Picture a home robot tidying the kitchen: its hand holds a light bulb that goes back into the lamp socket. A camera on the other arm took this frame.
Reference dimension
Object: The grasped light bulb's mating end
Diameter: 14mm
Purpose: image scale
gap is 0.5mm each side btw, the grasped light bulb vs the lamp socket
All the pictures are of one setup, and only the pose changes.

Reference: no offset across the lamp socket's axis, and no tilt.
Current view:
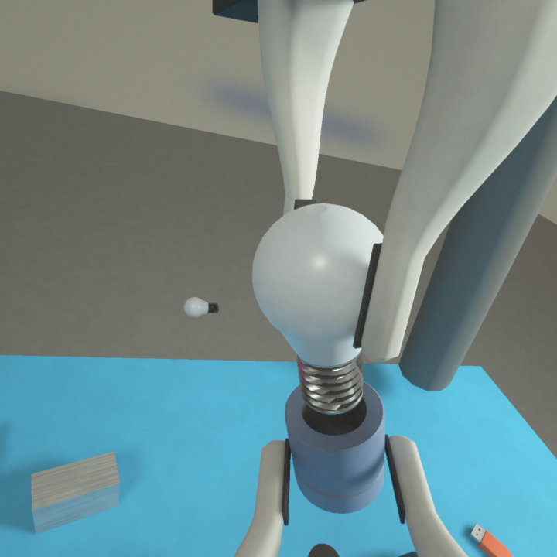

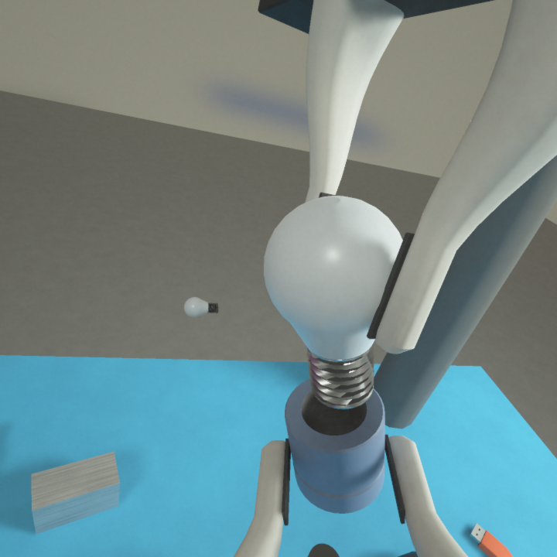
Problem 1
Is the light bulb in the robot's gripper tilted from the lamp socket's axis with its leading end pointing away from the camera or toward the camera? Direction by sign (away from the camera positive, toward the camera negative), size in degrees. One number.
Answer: -0.1
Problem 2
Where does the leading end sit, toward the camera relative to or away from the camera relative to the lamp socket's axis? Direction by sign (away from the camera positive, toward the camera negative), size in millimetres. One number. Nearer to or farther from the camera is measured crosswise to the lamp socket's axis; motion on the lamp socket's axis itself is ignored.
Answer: 0.3
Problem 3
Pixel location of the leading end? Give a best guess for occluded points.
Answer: [342, 386]
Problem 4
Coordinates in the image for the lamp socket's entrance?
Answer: [333, 407]
